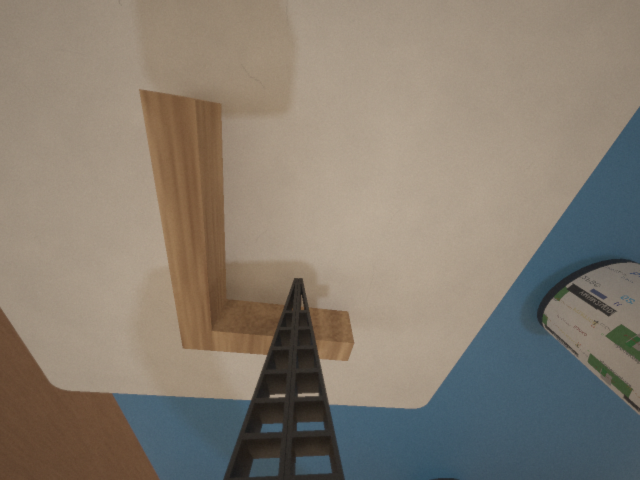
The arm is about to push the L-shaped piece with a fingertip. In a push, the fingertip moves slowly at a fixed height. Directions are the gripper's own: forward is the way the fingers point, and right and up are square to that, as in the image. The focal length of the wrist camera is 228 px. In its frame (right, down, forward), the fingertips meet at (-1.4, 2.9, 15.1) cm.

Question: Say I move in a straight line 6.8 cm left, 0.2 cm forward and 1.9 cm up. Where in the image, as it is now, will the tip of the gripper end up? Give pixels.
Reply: (185, 262)

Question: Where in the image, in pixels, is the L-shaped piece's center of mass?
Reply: (238, 282)

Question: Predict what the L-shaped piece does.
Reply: It slides along with almost no turn.

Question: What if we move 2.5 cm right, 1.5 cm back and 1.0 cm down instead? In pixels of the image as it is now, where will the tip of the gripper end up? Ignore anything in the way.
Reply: (338, 311)

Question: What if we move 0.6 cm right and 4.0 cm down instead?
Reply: (309, 321)
